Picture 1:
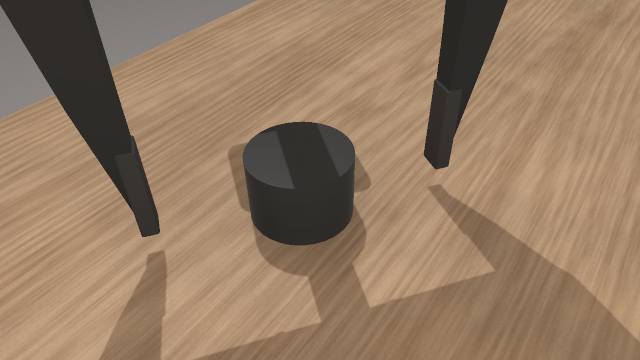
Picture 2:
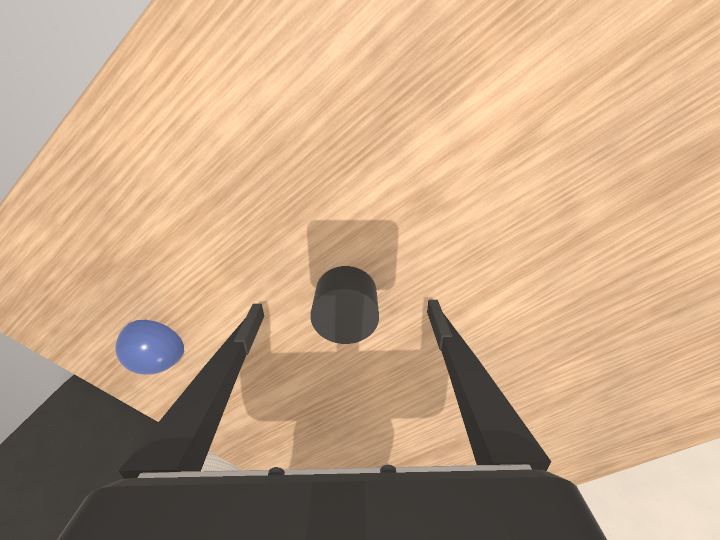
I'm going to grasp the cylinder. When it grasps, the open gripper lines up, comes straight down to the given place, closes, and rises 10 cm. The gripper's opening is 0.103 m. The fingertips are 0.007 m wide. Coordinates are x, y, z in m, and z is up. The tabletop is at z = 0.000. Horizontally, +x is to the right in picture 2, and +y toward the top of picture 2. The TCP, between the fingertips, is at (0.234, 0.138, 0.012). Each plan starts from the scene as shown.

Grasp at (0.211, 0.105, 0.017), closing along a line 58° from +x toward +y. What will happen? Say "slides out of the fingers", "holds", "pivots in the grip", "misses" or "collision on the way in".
collision on the way in

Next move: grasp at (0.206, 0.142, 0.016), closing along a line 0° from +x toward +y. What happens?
It's held firmly, and lifts cleanly.

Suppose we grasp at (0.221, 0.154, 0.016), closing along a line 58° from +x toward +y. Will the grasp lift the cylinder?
No.

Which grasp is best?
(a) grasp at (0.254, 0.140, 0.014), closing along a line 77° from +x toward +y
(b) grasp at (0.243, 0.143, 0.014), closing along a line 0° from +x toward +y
(b)

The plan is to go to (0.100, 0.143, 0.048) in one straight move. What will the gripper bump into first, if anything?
The cylinder

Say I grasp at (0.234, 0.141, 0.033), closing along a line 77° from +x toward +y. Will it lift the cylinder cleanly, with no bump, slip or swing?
No.
